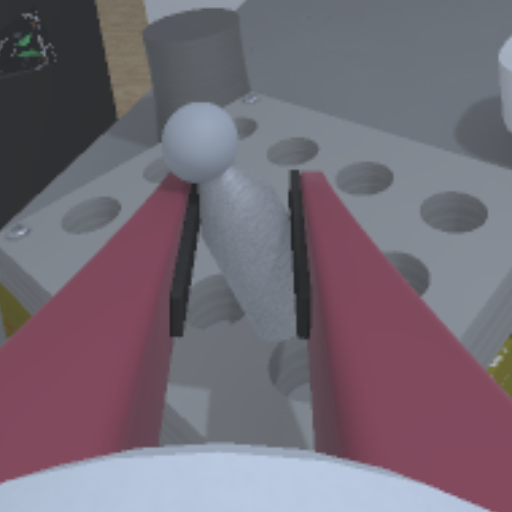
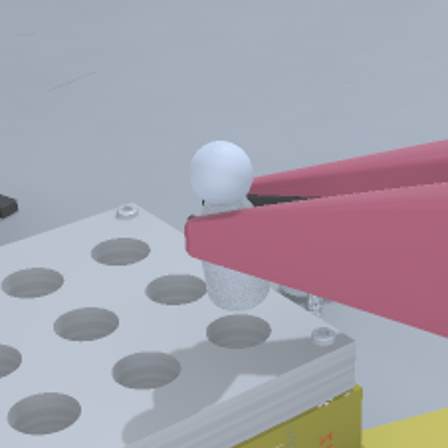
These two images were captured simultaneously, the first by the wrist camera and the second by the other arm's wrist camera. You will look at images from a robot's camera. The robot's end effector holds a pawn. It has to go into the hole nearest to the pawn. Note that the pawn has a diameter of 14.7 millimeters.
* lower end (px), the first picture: [290, 306]
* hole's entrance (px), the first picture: [311, 362]
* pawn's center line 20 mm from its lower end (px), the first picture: [240, 215]
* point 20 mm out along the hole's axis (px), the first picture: [297, 266]
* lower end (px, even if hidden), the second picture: [238, 288]
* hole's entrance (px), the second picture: [238, 331]
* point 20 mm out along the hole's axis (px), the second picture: [234, 257]
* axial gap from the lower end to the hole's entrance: 13 mm
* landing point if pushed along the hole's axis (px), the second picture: [241, 335]
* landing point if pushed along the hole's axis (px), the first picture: [300, 368]
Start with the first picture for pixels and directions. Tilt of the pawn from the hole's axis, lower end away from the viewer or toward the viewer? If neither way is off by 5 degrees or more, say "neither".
neither
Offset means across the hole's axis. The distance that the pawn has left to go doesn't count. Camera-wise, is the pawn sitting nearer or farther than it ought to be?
nearer
